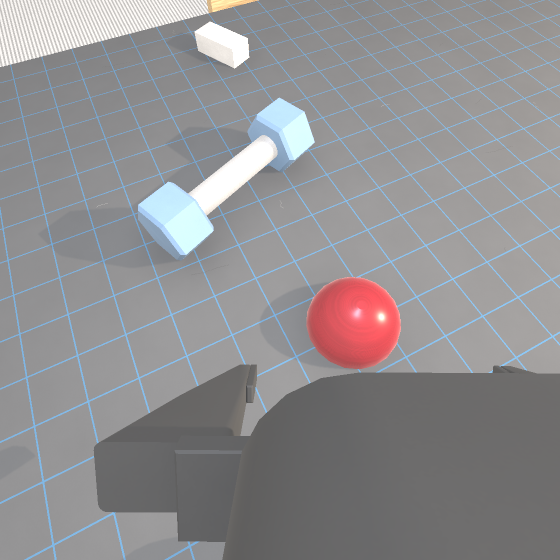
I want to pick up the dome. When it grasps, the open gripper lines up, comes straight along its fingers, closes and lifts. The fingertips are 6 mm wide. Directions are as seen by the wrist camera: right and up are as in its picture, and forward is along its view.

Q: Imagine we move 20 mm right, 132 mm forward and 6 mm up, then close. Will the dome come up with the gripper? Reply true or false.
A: true

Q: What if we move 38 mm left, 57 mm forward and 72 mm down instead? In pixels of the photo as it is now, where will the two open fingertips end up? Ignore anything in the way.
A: (195, 471) and (361, 472)

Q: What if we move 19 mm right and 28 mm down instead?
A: (304, 441) and (538, 443)

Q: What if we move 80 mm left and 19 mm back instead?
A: (18, 386) and (291, 388)
